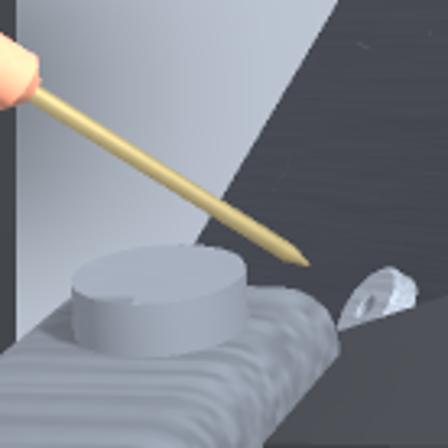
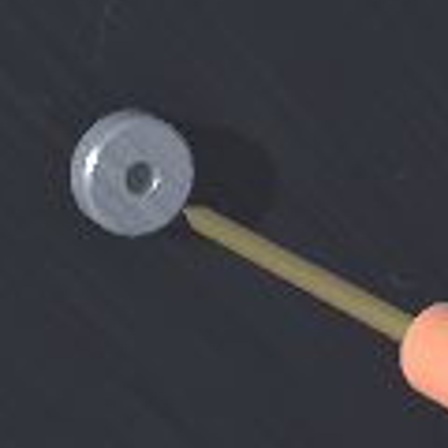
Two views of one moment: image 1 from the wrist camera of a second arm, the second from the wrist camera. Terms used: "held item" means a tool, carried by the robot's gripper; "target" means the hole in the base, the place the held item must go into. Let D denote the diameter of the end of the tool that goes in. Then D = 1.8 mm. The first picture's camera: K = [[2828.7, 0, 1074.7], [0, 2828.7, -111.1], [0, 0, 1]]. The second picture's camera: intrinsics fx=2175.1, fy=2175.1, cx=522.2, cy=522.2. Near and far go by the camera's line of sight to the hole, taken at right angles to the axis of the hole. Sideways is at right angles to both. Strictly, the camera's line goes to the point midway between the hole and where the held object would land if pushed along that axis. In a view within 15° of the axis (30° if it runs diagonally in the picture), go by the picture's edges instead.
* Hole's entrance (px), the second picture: (141, 179)
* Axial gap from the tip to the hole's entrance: 0.0079 m
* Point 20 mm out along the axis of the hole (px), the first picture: (210, 209)
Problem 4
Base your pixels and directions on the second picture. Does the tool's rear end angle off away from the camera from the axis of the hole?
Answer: No
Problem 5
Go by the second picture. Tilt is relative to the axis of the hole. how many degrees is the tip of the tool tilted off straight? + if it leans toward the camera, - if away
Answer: -2.8°
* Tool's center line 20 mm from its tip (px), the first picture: (152, 167)
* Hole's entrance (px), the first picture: (365, 306)
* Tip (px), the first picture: (308, 265)
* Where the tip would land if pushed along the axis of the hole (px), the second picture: (136, 181)
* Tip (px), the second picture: (184, 209)
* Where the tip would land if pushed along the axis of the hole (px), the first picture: (368, 302)
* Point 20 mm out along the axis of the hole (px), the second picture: (270, 254)
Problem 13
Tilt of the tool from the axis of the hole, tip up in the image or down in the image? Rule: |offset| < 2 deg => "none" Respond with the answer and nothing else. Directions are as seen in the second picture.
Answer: none
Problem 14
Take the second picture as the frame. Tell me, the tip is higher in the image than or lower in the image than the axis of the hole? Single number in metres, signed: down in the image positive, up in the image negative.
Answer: 0.0003
